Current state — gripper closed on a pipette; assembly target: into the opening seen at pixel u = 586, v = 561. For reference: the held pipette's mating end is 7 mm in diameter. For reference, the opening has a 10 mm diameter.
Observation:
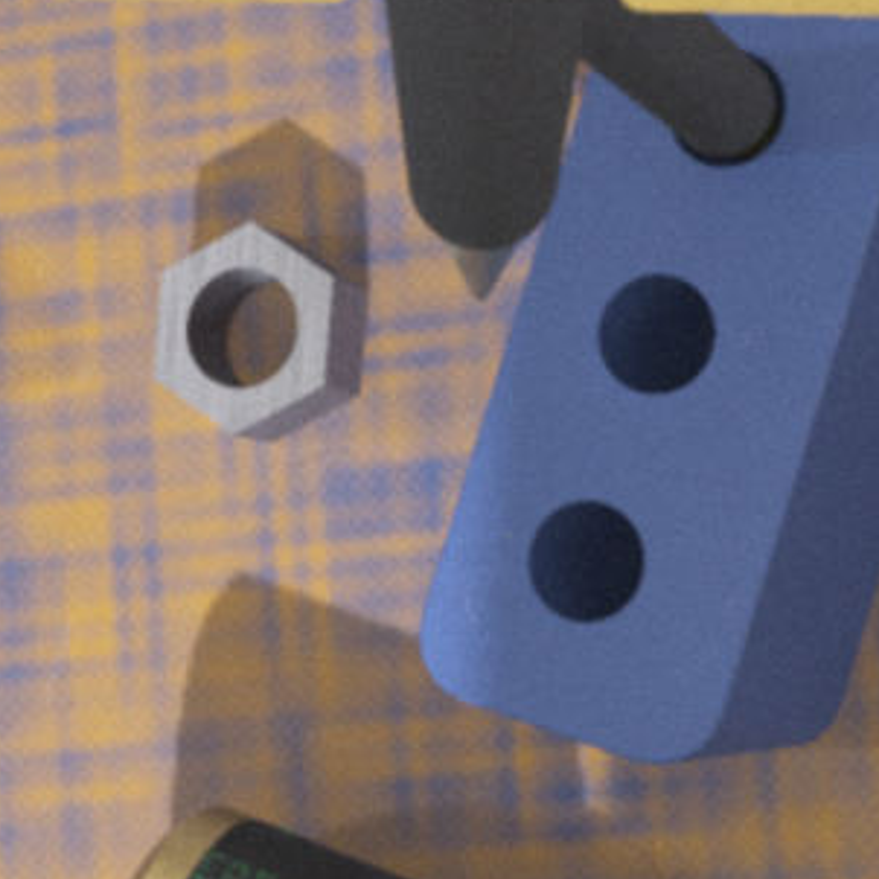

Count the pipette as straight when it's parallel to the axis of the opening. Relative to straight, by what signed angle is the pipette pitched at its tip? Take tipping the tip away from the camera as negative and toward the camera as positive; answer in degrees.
-18.4°

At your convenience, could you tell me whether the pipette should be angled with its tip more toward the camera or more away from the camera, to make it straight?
Toward

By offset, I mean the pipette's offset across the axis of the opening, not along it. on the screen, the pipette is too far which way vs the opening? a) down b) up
b

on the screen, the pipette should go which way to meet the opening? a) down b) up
a

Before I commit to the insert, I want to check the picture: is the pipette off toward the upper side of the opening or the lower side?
It's off toward the upper side in the picture.

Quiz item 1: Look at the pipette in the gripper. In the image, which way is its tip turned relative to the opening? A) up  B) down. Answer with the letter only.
B

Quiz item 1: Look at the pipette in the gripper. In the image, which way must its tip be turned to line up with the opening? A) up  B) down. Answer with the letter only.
A
